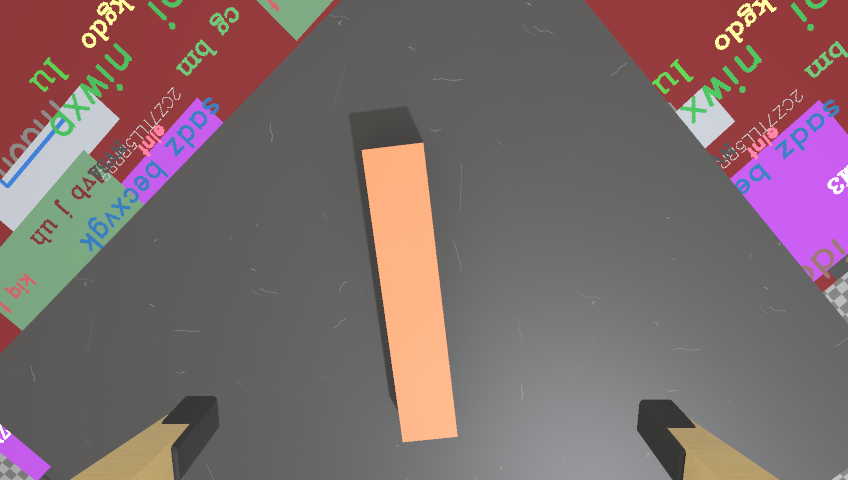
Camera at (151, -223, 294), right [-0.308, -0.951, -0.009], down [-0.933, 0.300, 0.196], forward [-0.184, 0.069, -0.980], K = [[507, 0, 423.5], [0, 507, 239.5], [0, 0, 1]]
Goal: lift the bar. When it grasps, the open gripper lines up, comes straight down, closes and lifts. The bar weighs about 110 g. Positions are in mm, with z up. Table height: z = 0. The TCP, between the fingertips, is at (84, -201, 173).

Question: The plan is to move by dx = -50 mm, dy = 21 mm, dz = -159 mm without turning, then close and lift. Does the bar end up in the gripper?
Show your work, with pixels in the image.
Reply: Open fingertips: (327, 353) and (512, 354)
Their height above the table: 14 mm
Way in: clear.
The fingers overlap it by 8 mm from their tips.
Width at the pads: 33 mm
Once gripped, the pads press on it about 5° from head-on.
Weight: about 110 g
Center of mass: (412, 295), 35 mm horizontally from the middle of where it's gripped
The pads can hold that.
Answer: Yes.

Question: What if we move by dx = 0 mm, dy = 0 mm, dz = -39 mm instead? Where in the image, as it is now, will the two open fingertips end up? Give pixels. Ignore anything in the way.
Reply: (266, 350) and (590, 353)

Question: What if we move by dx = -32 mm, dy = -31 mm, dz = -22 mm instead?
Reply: (378, 437) and (728, 440)

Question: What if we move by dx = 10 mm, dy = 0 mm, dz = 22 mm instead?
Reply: (159, 428) and (669, 432)
